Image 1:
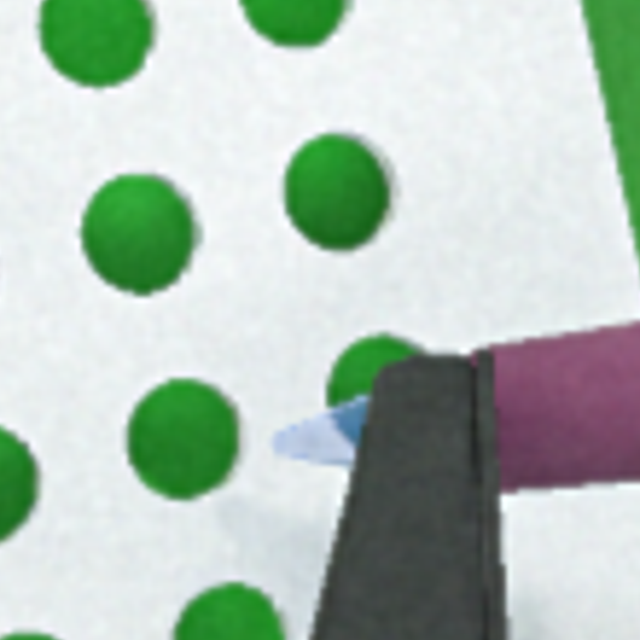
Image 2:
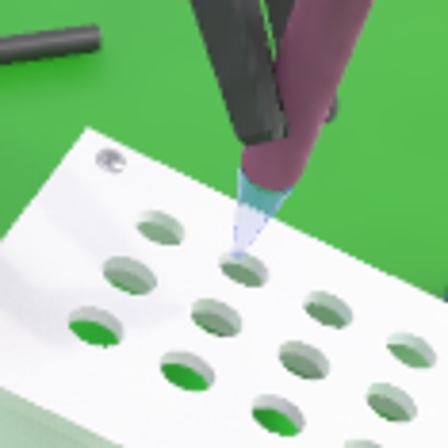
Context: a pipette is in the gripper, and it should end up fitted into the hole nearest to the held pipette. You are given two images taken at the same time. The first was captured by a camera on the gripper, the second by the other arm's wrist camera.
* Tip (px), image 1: (281, 444)
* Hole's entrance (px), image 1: (186, 439)
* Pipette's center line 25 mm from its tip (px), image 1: (575, 409)
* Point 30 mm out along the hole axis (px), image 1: (312, 447)
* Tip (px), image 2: (237, 254)
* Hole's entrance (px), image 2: (216, 317)
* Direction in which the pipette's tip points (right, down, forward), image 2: [-0.19, 0.39, 0.90]
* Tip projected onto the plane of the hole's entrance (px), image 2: (205, 326)
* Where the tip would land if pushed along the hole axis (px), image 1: (232, 441)
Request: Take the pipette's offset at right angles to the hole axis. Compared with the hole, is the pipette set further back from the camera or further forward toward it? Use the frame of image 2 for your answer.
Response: Further forward
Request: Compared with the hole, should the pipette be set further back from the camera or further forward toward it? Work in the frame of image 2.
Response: Further back
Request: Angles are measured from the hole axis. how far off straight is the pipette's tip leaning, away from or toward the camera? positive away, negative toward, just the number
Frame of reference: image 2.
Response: +20.5°
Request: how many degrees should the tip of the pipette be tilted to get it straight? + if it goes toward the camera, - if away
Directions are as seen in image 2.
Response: +20.5°
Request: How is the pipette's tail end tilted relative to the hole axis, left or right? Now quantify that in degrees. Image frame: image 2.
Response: Left, 1.4°
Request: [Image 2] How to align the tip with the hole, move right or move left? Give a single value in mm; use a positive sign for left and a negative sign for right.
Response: -0.9
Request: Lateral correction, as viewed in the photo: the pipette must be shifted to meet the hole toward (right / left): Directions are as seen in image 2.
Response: Right
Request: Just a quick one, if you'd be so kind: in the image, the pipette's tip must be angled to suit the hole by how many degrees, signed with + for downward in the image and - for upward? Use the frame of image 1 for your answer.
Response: -4.3°
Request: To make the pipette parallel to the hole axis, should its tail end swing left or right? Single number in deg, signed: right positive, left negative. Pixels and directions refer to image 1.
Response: -20.0
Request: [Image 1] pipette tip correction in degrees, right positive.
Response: 20.0
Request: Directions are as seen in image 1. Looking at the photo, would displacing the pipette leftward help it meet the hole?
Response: Yes
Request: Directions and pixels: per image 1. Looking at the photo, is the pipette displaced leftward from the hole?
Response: No
